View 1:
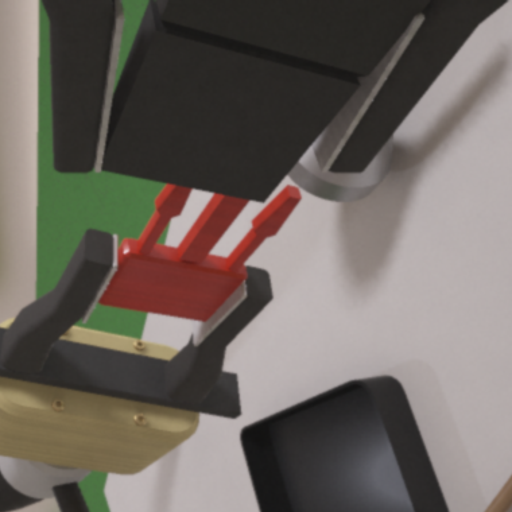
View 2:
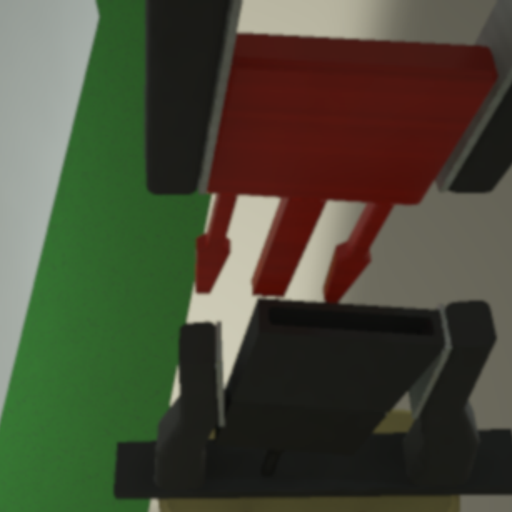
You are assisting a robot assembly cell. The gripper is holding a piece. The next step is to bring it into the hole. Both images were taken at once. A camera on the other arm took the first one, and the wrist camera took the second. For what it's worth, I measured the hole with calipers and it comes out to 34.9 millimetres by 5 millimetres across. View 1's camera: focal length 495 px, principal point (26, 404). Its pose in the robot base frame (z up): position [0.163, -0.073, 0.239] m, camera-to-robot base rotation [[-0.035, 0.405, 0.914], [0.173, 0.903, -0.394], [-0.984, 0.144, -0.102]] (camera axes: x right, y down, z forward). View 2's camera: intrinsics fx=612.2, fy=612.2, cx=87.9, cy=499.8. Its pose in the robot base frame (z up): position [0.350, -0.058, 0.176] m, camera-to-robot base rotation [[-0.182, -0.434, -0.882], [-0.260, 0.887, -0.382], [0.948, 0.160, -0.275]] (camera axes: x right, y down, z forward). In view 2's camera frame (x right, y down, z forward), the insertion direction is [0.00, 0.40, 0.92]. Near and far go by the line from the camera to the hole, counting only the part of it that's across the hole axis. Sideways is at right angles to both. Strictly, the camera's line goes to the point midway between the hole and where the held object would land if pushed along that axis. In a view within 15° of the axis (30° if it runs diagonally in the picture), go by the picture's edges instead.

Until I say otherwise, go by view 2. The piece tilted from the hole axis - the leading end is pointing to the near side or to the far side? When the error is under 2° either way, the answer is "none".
none
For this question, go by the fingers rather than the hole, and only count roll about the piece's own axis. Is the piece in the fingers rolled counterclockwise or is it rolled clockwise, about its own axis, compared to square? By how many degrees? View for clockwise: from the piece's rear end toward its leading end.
4° clockwise
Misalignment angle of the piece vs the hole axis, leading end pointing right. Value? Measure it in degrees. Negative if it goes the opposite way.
-1
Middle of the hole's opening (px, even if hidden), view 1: (181, 172)
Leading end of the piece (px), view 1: (244, 180)
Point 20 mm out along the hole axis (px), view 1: (142, 237)
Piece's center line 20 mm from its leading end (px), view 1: (199, 241)
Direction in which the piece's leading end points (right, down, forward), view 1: [0.23, -0.44, -0.87]
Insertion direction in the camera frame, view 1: [0.22, -0.43, -0.88]
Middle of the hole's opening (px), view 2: (350, 320)
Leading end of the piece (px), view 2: (266, 290)
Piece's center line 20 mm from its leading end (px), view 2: (297, 215)
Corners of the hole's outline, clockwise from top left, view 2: (268, 306), (432, 317), (435, 336), (269, 324)
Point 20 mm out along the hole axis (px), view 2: (393, 248)
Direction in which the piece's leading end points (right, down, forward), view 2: [-0.01, 0.38, 0.93]
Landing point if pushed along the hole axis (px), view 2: (264, 297)
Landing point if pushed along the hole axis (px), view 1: (250, 172)
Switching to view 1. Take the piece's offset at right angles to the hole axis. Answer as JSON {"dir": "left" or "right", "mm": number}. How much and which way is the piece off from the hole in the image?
{"dir": "right", "mm": 13}
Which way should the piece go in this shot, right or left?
It should go left.
